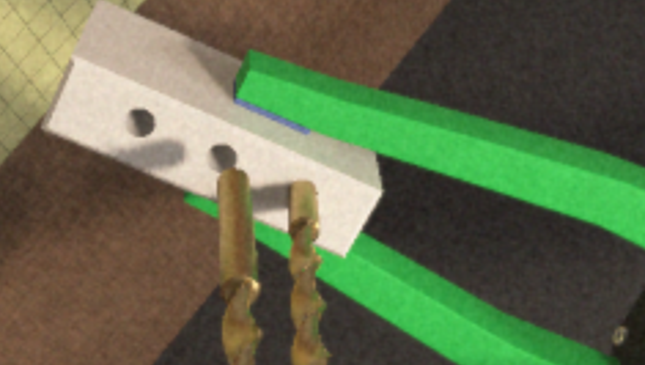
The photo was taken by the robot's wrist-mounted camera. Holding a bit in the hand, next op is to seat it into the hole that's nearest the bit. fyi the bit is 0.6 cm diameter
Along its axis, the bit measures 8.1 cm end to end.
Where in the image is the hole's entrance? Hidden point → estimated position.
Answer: [221, 158]
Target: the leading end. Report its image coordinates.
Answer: [233, 180]
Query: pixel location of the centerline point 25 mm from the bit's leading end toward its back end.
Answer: [237, 254]
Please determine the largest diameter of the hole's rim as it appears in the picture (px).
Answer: 32
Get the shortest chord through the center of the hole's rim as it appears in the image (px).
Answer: 29
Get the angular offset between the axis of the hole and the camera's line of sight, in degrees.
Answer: 25
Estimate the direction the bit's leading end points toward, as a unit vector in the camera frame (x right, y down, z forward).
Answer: [-0.02, -0.51, 0.86]
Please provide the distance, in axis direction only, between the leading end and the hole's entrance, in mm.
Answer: 16.5
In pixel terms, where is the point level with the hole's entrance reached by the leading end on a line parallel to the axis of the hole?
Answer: [235, 144]
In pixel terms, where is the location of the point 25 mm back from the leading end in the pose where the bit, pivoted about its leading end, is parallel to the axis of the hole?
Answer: [229, 248]
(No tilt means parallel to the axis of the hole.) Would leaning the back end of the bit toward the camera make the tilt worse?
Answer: No
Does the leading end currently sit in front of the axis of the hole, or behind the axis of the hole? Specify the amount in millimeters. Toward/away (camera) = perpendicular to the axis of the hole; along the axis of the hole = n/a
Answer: 3.3 mm in front
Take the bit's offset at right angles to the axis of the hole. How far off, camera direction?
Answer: 3.3 mm too close to the camera.
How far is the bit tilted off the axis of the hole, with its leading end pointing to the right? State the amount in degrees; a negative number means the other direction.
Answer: -3
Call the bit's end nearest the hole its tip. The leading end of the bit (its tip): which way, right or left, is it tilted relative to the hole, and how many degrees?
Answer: Left, 3°
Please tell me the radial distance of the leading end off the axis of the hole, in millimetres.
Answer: 4.1
